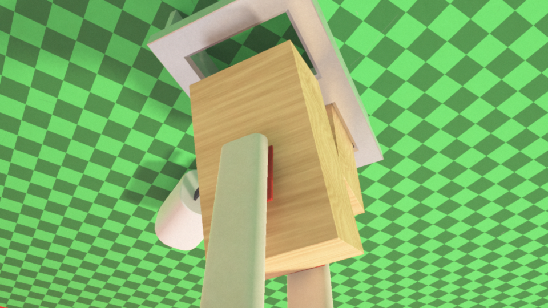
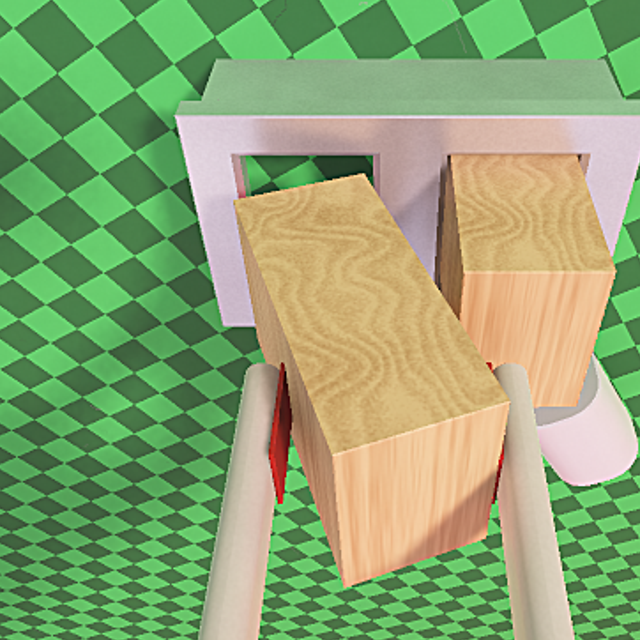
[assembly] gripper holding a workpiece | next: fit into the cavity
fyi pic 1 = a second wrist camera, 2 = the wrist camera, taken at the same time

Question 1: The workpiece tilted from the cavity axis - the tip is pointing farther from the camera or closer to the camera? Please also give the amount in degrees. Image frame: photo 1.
Closer, 17 degrees
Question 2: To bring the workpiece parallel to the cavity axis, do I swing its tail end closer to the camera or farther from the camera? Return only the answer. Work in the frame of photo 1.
Closer
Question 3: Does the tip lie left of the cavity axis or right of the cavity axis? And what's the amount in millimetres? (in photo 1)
Right, 1 mm
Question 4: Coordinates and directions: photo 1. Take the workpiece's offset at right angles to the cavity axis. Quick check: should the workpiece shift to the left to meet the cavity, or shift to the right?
It should shift to the left.
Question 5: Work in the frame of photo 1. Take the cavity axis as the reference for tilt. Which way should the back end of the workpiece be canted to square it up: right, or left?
It should be canted left.
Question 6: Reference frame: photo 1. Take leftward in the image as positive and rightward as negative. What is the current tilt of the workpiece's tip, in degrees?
12°
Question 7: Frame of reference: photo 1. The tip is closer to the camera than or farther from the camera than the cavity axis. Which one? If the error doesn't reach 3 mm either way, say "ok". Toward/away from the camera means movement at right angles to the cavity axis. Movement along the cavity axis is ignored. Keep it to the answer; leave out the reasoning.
ok
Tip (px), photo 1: (255, 83)
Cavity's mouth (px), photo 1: (254, 67)
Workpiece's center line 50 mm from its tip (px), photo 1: (278, 204)
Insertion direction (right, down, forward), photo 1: [0.00, -0.71, 0.70]
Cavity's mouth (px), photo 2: (312, 233)
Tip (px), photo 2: (307, 260)
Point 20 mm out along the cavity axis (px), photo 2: (306, 288)
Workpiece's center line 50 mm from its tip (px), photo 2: (380, 417)
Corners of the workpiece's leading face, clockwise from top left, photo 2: (232, 199), (363, 172), (367, 310), (257, 338)
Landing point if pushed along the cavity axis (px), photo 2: (310, 229)
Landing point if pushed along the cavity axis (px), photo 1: (257, 65)
